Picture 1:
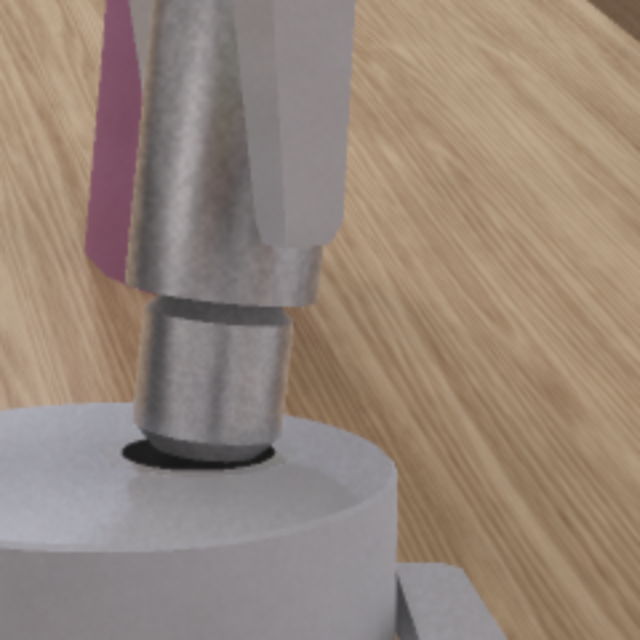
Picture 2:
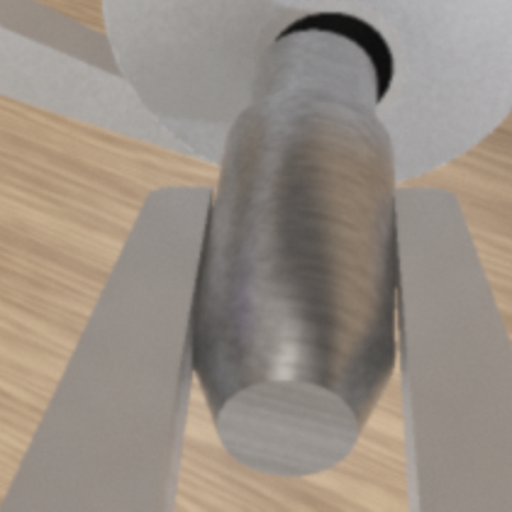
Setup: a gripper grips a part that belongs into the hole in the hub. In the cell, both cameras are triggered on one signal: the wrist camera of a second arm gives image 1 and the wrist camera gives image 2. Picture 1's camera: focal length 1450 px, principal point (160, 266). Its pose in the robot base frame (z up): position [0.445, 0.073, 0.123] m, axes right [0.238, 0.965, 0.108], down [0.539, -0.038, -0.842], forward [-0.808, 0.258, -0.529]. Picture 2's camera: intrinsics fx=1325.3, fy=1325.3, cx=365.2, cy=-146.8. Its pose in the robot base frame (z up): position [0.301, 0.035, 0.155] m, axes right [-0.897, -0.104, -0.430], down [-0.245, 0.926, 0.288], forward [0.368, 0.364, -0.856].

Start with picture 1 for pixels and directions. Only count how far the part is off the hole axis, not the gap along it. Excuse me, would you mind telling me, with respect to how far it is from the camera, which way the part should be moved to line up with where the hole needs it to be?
Farther from the camera
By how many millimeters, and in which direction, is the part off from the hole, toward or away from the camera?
1.5 mm toward the camera
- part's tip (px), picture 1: (204, 448)
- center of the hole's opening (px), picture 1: (198, 451)
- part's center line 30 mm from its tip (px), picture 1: (240, 106)
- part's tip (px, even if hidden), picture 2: (315, 70)
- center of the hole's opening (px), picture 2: (330, 67)
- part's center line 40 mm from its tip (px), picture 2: (292, 371)
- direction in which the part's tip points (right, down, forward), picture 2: [0.01, -0.46, 0.89]
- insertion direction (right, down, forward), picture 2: [-0.01, -0.37, 0.93]
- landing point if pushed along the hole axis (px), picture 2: (315, 67)
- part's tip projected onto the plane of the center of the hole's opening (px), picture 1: (204, 455)
